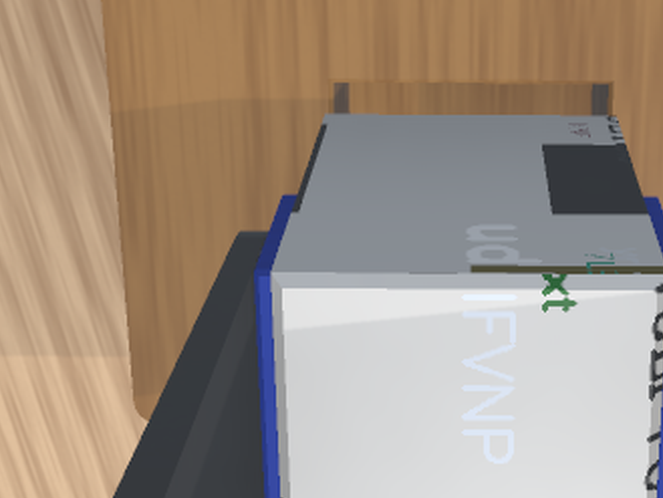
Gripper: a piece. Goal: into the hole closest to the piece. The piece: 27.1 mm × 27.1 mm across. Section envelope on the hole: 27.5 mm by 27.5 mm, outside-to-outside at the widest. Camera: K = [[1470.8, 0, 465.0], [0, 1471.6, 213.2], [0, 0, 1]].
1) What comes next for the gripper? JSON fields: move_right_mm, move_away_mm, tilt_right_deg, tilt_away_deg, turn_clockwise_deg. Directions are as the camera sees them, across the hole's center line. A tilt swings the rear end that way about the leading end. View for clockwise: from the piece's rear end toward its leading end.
{"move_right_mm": 0.0, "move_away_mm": 0.0, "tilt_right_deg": 0, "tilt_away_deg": 0, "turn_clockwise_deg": 0}
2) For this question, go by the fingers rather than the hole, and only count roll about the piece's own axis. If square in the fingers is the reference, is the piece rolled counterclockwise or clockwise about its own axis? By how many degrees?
0°
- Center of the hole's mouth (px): (470, 214)
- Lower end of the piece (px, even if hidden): (469, 247)
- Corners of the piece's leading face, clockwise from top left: (334, 120), (606, 121), (597, 367), (341, 366)
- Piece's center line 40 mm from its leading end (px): (468, 451)
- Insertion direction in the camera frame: [0.00, -0.34, 0.94]
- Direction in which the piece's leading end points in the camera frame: [0.00, -0.34, 0.94]
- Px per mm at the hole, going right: 9.7
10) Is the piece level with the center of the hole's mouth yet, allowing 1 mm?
No
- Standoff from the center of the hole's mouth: 9 mm
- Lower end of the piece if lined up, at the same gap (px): (469, 247)
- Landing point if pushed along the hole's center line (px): (470, 214)
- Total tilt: 0°
